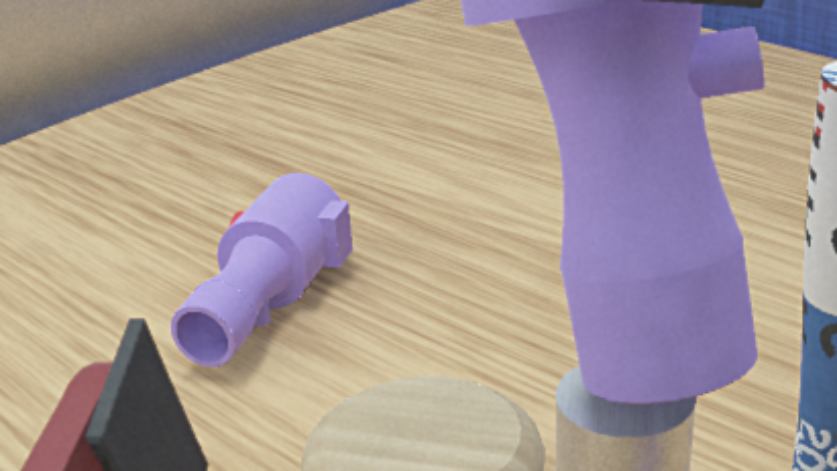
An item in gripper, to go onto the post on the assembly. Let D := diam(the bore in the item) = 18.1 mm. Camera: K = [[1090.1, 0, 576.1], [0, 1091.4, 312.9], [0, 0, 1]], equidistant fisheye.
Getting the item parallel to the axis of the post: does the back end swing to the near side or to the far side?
near side

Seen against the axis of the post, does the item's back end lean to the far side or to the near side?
far side

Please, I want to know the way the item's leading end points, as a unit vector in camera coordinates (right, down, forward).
[0.18, 0.94, 0.30]

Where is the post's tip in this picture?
(626, 394)

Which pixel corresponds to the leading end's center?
(670, 367)

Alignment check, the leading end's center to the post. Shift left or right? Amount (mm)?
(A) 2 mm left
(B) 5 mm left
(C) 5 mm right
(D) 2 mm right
B

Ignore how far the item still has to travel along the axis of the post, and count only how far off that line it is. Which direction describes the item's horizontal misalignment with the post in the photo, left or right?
Right

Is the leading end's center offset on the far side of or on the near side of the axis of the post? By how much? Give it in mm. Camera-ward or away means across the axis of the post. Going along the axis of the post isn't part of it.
far side, 2 mm

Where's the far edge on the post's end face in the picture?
(629, 356)

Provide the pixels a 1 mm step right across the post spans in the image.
7.9

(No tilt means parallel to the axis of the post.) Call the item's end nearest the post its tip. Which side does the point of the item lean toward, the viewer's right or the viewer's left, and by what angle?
The viewer's right, 12°

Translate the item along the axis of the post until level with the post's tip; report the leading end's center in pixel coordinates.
(668, 389)

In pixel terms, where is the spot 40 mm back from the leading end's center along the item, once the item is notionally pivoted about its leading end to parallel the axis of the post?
(689, 59)

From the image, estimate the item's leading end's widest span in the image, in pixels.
177 px

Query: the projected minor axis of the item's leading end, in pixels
64 px

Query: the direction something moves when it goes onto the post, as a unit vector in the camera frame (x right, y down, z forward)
[-0.01, 0.86, 0.52]

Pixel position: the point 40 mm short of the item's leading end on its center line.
(616, 49)
